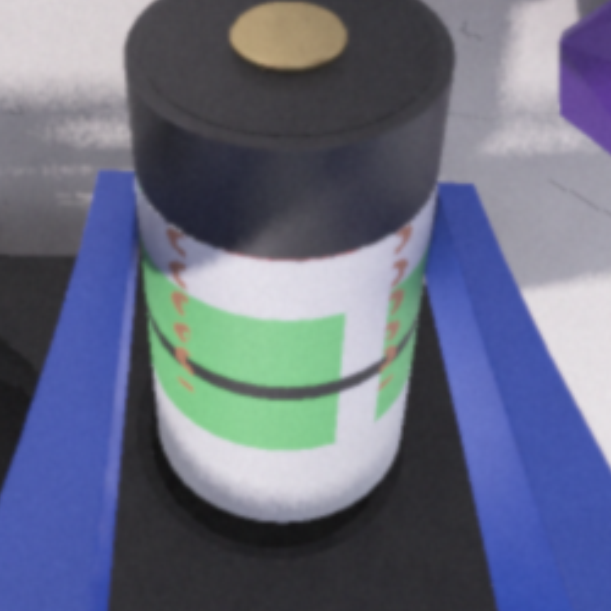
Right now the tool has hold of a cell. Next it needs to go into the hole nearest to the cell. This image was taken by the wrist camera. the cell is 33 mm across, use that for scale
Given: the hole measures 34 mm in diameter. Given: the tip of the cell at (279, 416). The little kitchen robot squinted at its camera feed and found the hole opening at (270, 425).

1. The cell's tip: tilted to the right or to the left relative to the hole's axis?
Right
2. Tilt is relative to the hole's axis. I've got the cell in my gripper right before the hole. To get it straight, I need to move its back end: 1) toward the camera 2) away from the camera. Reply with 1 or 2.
1
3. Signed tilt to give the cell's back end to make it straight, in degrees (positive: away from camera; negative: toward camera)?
-10°
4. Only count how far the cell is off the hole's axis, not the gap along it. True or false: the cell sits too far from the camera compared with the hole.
False
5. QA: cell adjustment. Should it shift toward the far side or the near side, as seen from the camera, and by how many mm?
Far side, 0.7 mm
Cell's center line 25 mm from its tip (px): (282, 291)
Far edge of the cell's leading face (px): (298, 328)
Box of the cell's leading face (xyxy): [159, 327, 400, 522]
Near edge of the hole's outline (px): (248, 541)
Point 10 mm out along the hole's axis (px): (277, 393)
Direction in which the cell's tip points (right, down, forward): [0.02, 0.74, 0.68]
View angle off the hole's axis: 26°
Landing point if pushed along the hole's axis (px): (276, 431)
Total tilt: 12°
